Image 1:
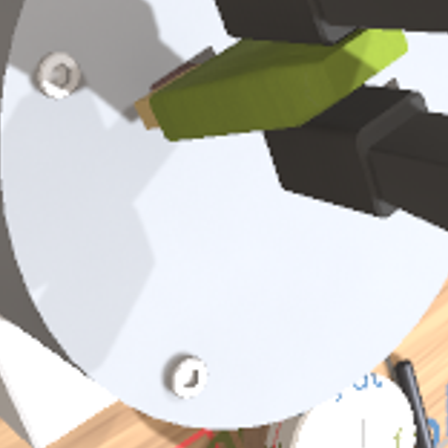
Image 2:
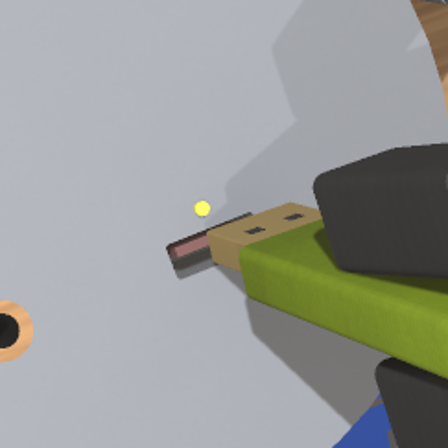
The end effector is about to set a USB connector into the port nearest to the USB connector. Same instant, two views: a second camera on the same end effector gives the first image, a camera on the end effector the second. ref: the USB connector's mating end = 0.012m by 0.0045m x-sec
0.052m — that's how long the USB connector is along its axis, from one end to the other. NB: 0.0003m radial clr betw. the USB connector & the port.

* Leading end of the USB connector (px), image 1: [171, 97]
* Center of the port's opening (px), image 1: [186, 80]
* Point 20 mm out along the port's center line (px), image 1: [260, 90]
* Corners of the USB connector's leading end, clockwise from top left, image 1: [132, 103], [195, 64], [208, 92], [145, 130]
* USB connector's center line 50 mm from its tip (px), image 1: [356, 57]
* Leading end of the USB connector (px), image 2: [251, 232]
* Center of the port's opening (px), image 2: [215, 245]
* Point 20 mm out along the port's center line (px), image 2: [303, 249]
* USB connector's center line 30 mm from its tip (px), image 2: [417, 284]
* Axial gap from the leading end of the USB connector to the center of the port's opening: 1.6 mm
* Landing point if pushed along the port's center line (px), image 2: [244, 231]
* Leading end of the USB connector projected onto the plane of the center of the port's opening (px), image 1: [165, 96]
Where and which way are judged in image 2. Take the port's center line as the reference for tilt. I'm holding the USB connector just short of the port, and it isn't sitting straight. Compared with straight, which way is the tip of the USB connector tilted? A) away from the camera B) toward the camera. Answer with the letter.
B
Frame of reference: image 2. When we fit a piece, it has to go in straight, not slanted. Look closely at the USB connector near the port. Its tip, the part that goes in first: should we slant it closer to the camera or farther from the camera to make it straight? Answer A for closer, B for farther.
B
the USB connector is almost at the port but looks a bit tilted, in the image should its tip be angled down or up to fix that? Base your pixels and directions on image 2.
its tip should be angled down.
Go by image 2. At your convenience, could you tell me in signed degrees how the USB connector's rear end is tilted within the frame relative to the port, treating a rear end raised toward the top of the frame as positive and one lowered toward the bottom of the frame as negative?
-10°
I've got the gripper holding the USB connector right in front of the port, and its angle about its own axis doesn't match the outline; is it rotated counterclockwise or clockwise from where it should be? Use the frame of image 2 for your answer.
It's rotated 3° clockwise from where it should be.
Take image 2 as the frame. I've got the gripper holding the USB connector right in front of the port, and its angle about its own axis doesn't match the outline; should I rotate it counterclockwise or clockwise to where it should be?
Rotate it 3° counterclockwise.
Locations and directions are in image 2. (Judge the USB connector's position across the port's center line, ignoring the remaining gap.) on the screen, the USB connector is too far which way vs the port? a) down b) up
b
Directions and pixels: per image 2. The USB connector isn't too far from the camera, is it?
Yes, it is.
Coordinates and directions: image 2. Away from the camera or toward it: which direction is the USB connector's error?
Away from the camera.
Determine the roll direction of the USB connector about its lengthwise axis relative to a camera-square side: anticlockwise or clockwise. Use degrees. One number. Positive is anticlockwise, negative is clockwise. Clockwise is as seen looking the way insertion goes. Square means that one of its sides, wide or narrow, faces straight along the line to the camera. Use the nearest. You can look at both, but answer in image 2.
36
